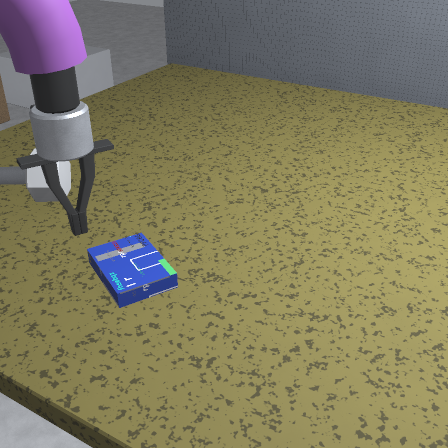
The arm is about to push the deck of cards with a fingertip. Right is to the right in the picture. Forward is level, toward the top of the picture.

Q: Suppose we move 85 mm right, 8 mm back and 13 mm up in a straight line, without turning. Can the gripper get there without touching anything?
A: Yes.
